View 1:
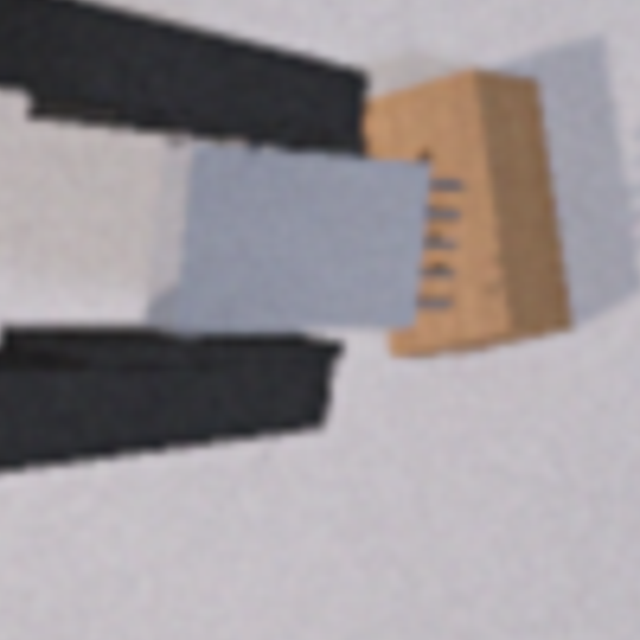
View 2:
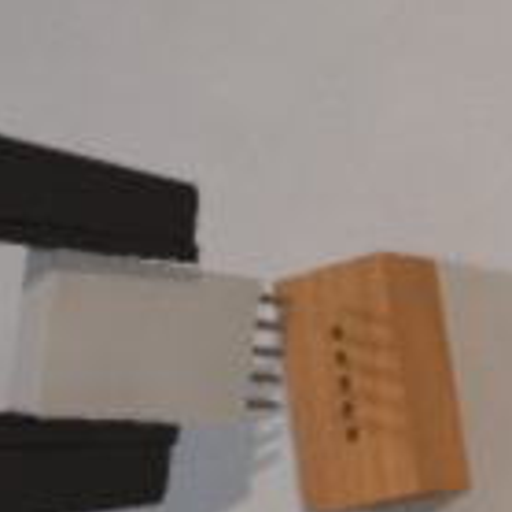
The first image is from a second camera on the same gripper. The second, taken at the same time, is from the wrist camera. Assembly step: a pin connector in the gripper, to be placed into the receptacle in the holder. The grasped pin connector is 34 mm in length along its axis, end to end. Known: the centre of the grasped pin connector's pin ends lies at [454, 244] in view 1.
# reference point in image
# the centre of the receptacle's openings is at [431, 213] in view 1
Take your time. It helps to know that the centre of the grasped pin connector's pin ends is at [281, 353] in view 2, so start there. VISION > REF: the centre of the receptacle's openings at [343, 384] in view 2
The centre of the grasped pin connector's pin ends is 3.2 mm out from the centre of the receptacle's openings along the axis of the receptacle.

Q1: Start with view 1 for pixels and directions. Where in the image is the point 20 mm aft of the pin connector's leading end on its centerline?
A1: [298, 240]
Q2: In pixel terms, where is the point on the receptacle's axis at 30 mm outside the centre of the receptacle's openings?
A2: [187, 193]
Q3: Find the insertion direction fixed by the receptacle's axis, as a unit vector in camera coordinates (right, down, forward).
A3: [0.51, 0.09, 0.86]
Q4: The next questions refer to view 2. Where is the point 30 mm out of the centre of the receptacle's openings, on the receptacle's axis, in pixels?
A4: [138, 377]
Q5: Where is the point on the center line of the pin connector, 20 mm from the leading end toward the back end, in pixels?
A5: [144, 340]
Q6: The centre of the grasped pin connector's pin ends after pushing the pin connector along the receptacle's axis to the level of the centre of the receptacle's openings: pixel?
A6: [300, 354]
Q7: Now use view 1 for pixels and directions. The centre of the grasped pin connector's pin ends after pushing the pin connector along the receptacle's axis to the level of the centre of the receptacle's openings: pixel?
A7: [477, 246]
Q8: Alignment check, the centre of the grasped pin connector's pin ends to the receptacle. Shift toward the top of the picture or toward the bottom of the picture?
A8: Up
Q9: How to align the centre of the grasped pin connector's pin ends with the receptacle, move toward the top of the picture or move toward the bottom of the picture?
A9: Up
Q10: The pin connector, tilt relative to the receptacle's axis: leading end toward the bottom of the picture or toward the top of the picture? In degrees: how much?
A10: 1.2° up
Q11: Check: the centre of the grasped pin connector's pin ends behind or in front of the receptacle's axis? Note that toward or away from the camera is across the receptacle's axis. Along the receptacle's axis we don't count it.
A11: In front
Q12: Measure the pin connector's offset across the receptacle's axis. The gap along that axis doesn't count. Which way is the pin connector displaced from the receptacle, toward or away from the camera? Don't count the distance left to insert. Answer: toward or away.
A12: toward
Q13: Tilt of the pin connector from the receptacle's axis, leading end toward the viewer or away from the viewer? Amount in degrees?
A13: 0.6° away
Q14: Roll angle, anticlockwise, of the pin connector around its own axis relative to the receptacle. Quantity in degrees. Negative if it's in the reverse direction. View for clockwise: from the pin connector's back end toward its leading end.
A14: -17.9
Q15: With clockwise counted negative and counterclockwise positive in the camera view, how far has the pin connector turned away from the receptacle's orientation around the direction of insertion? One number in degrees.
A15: -17.9°
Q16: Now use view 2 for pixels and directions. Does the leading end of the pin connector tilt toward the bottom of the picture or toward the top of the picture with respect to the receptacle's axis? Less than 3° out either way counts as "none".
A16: none
